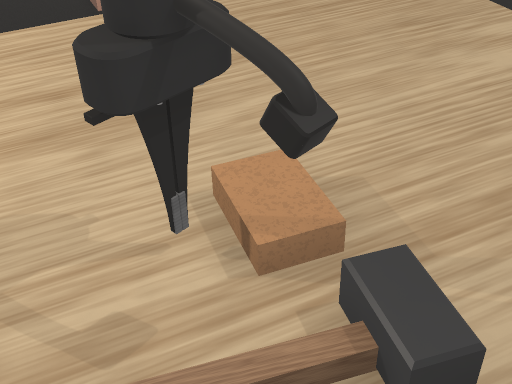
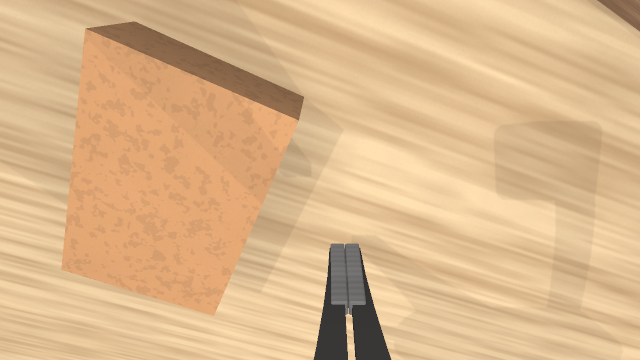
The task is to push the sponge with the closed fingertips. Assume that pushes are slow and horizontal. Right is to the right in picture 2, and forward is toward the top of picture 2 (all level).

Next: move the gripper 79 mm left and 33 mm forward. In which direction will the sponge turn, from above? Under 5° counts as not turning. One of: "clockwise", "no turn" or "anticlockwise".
no turn

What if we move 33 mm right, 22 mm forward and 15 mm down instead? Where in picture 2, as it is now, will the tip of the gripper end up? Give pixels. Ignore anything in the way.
[417, 190]

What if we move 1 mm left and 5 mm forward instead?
[341, 241]

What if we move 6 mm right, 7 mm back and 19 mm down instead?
[353, 235]

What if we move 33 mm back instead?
[342, 300]
